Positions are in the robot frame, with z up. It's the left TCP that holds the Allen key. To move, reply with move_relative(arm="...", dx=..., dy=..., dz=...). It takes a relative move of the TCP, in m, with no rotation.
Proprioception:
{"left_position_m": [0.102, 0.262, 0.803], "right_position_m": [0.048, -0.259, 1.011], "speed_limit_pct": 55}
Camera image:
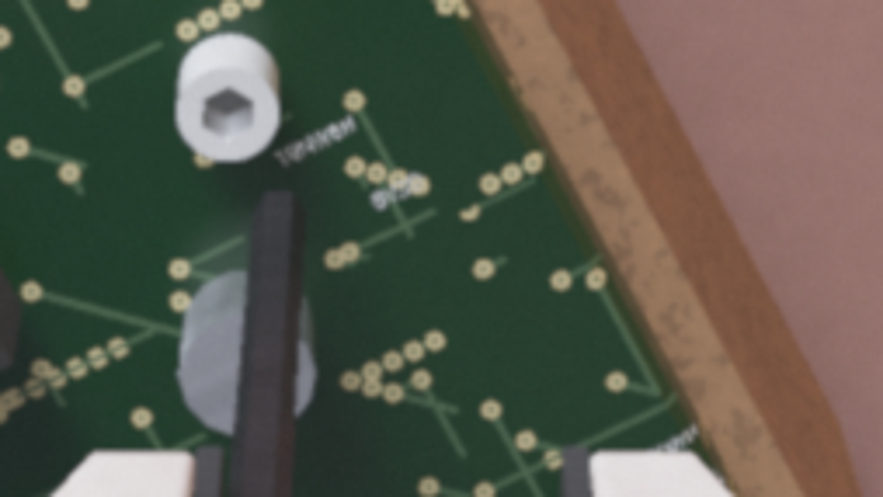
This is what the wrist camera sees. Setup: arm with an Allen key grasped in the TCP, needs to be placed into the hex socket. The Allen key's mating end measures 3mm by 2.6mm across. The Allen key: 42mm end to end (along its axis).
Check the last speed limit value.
55%
